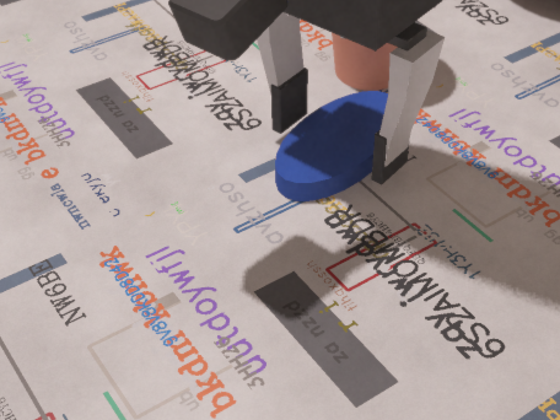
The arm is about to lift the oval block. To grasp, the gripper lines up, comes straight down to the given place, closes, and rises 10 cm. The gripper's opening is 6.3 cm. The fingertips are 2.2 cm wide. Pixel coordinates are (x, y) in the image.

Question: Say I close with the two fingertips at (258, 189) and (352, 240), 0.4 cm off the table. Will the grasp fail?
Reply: Yes.
